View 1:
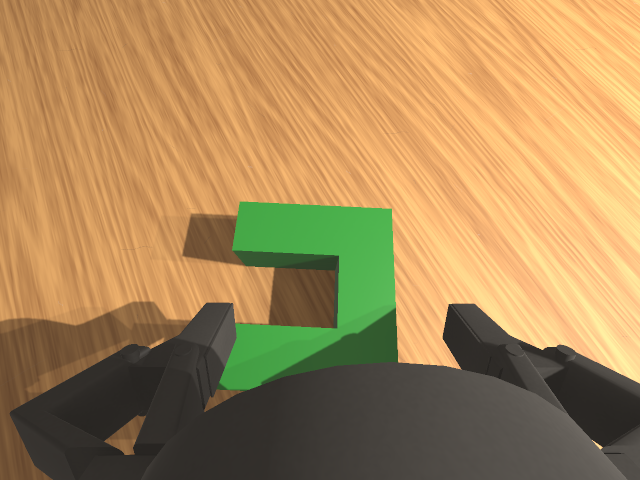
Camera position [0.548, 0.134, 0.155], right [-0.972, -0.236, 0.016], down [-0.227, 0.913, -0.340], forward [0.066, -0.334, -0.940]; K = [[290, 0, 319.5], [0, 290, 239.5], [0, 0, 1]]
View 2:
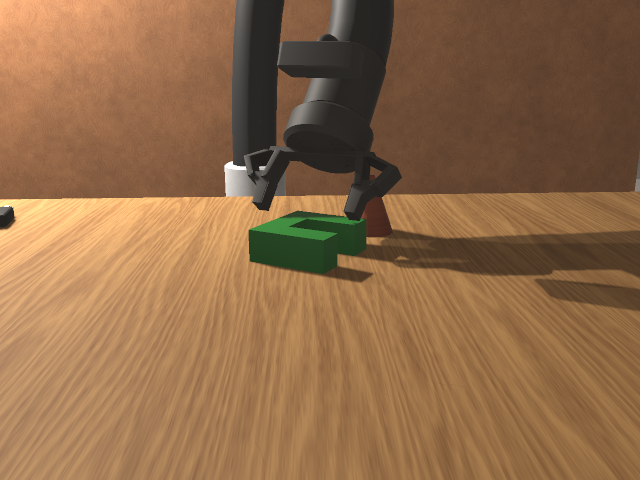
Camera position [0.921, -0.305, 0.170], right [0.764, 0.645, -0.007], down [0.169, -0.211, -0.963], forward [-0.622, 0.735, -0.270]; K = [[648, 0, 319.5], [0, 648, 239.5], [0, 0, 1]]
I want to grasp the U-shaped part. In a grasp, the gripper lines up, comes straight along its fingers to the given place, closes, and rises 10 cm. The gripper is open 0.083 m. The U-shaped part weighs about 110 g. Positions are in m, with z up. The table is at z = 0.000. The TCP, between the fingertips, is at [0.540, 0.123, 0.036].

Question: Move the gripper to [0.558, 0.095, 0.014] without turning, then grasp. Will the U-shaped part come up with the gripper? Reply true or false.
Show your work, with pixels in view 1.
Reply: Open fingertips: [231, 258] and [395, 259]
Their height above the table: 0.014 m
Way in: clear.
The fingers overlap it by 0.026 m from their tips.
Width at the pads: 0.073 m
Once gripped, the pads press on it head-on.
Weight: about 110 g
Center of mass: [320, 294]
The pads can hold that.
Answer: true

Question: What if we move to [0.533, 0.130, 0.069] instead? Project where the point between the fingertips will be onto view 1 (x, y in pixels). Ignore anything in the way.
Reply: [368, 341]

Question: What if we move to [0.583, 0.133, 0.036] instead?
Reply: [228, 317]
